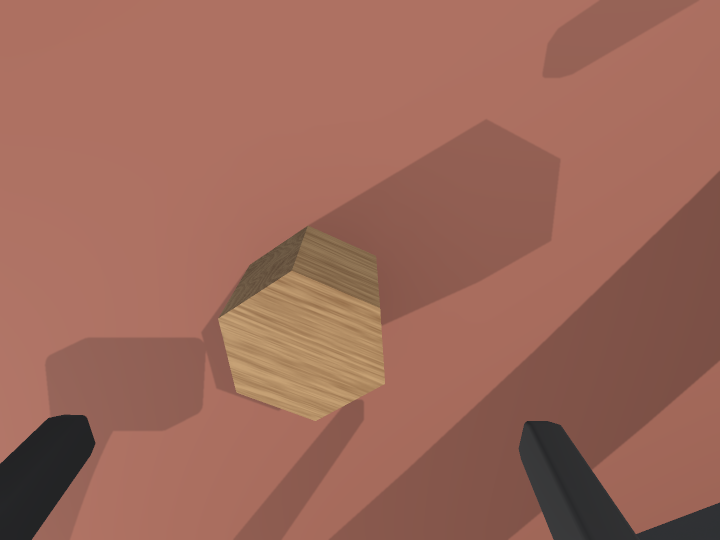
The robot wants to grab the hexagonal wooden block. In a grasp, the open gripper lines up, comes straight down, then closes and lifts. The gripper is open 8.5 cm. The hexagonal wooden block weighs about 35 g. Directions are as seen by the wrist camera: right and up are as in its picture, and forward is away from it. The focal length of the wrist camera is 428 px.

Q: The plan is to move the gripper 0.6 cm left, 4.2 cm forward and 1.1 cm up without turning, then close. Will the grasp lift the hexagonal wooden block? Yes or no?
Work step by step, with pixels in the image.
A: Open fingertips: (160, 342) and (448, 345)
Their height above the table: 2.8 cm
Way in: clear.
The fingers overlap it by 0.8 cm from their tips.
Width at the pads: 4.3 cm
Once gripped, the pads press on it about 5° from head-on.
Weight: about 35 g
Center of mass: (311, 319), 0.2 cm horizontally from the middle of where it's gripped
The pads can hold that.
Answer: Yes

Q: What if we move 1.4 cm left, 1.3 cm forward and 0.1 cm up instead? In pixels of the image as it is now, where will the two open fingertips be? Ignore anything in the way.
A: (66, 405) and (437, 410)

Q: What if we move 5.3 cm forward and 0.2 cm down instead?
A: (195, 374) and (458, 378)

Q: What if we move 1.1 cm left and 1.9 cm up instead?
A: (37, 335) and (467, 341)
